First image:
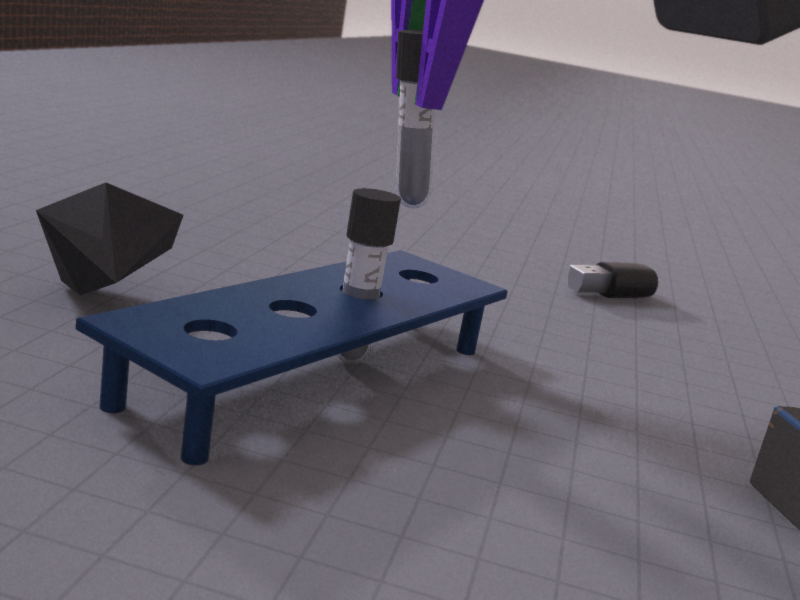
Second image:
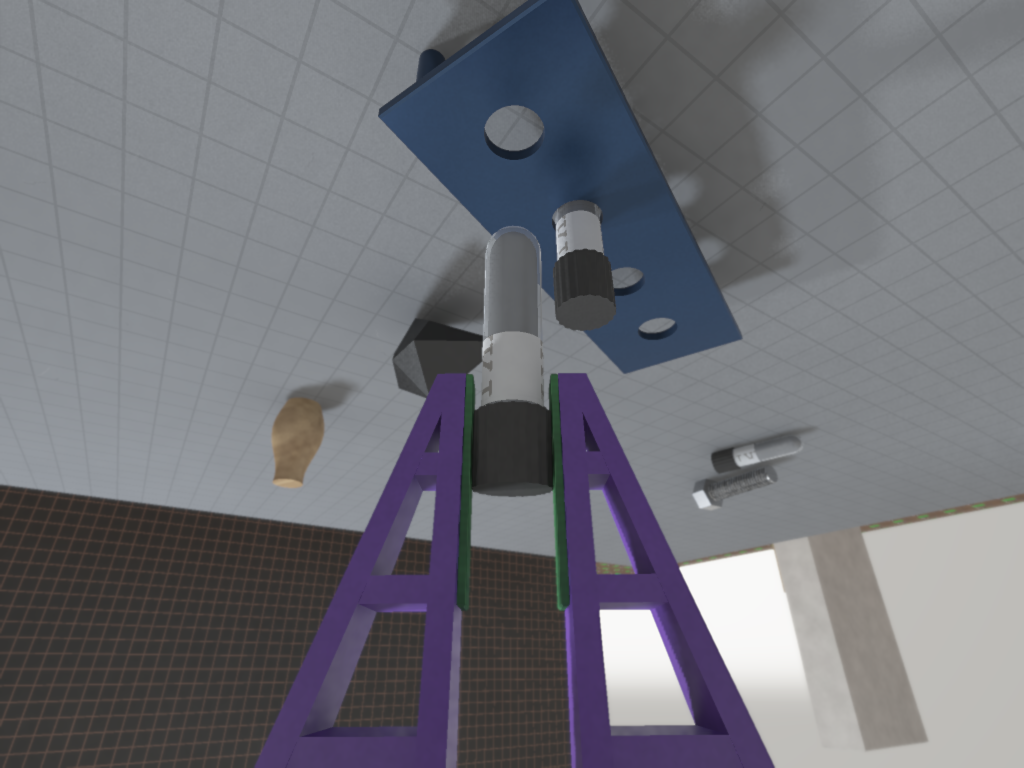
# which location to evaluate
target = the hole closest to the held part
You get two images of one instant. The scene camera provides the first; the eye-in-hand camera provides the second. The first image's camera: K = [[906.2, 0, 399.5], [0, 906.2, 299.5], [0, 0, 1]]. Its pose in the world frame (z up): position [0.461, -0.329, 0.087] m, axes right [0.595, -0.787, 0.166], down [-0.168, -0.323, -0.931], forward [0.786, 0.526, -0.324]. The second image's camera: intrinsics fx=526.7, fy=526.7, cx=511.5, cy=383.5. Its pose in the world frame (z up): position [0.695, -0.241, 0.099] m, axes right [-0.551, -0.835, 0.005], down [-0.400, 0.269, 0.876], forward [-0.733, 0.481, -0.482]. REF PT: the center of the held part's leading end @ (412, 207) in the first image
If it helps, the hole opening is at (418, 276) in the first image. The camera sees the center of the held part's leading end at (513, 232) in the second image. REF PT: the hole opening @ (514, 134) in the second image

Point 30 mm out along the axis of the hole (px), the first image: (440, 160)
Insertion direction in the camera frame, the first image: [-0.17, 0.93, 0.32]
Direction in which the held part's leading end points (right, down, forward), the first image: [-0.05, 0.93, 0.36]
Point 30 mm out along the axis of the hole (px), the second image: (515, 270)
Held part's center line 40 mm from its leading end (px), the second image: (512, 478)
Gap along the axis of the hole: 17.8 mm
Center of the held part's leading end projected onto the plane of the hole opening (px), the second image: (512, 158)
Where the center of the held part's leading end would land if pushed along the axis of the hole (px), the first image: (400, 275)

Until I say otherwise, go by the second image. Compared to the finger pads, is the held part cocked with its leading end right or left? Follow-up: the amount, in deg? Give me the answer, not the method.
Right, 1 degree

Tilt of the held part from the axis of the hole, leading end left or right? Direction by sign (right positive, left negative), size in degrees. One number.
1

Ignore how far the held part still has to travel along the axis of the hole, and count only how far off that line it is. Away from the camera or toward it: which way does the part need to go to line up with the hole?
toward

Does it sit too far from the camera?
Yes.

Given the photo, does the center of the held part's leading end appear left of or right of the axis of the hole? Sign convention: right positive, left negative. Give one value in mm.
-0.3

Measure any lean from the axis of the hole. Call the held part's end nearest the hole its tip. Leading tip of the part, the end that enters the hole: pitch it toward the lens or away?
Away

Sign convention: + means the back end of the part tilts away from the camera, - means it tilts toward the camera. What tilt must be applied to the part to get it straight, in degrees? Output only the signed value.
-7
